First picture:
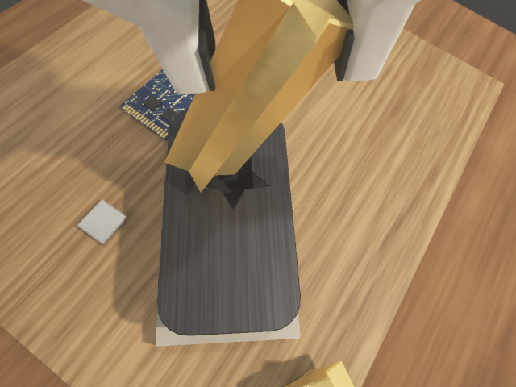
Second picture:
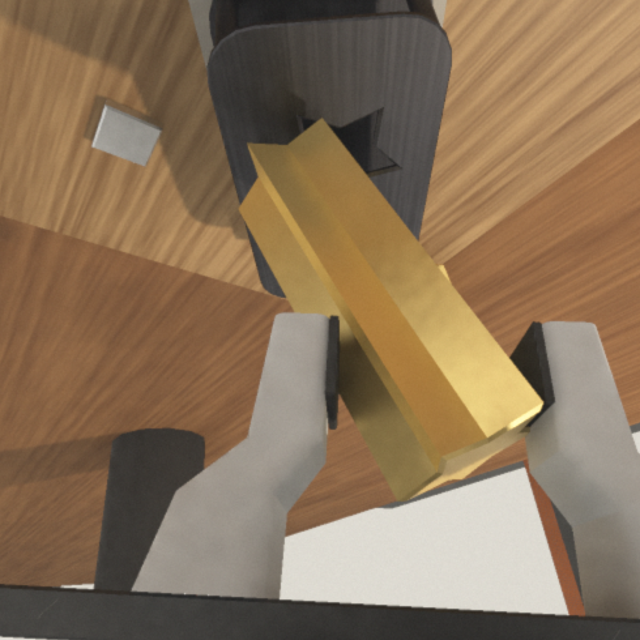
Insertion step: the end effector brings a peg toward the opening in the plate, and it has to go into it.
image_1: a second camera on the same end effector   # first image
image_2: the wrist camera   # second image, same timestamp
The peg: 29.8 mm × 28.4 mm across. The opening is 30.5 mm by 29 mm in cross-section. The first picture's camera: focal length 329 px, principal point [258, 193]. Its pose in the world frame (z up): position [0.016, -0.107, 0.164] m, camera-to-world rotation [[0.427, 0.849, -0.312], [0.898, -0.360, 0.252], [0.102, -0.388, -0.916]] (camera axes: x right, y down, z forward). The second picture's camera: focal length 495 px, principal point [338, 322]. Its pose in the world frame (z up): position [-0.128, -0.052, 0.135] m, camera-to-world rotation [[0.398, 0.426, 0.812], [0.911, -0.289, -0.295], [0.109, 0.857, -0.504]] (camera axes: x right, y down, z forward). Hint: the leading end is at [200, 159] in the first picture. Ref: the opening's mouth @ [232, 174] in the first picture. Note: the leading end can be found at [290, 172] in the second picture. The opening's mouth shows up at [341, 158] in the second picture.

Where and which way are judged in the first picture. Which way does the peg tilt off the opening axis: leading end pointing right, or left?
Left
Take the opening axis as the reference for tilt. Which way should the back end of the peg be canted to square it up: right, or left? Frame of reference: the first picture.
It should be canted left.
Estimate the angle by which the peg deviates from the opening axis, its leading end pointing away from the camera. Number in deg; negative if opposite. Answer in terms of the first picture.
-1
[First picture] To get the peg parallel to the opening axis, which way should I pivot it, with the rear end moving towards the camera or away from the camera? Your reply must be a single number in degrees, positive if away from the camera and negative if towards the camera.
-1
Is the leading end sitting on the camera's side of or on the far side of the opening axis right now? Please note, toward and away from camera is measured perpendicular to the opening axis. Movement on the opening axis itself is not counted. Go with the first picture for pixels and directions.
Far side
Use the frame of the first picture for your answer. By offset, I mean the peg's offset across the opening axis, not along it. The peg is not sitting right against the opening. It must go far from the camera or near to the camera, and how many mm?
Near to the camera, by 4 mm.
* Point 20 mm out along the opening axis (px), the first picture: [234, 151]
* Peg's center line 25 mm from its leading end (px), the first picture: [221, 126]
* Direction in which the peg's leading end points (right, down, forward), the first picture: [-0.44, 0.39, 0.81]
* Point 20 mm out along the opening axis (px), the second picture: [350, 215]
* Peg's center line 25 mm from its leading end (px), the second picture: [335, 240]
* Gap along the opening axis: 7 mm
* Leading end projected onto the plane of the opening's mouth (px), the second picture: [288, 152]
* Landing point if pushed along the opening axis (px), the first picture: [201, 167]
